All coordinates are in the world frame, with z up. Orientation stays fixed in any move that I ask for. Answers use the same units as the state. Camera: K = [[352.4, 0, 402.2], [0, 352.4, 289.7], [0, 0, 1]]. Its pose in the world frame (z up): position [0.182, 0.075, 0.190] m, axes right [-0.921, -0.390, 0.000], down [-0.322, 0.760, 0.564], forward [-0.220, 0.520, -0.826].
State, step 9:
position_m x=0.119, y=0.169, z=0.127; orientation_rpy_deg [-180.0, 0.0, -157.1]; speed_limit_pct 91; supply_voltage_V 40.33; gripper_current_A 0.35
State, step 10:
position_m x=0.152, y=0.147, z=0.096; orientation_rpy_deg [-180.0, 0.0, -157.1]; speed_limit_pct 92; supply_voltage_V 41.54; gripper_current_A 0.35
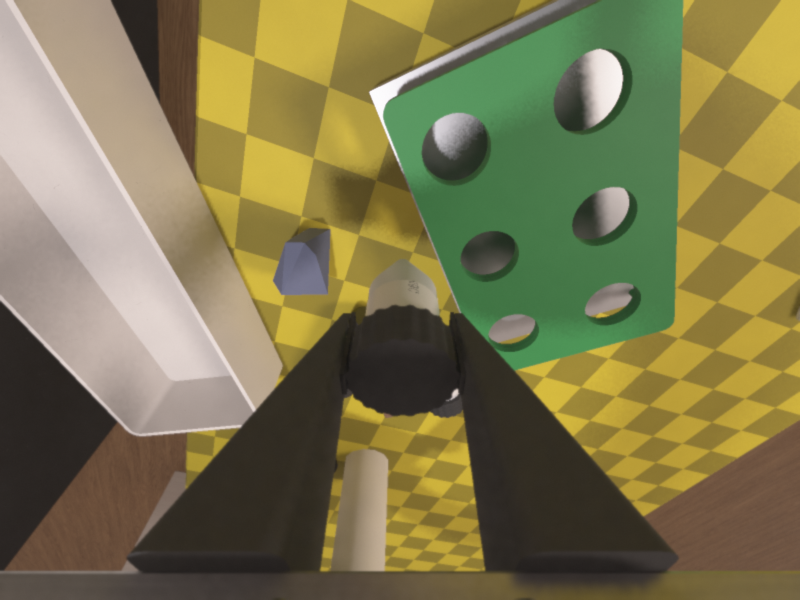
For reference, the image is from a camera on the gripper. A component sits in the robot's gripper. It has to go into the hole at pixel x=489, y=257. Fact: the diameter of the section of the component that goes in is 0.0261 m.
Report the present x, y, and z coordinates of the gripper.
x=0.152, y=0.147, z=0.096

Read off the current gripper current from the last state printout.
0.35 A

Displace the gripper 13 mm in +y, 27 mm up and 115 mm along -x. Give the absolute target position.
x=0.037, y=0.160, z=0.123

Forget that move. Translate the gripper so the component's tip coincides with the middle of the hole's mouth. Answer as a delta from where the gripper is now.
x=-0.037, y=-0.015, z=-0.008

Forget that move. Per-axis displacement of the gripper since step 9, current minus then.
x=0.033, y=-0.022, z=-0.031
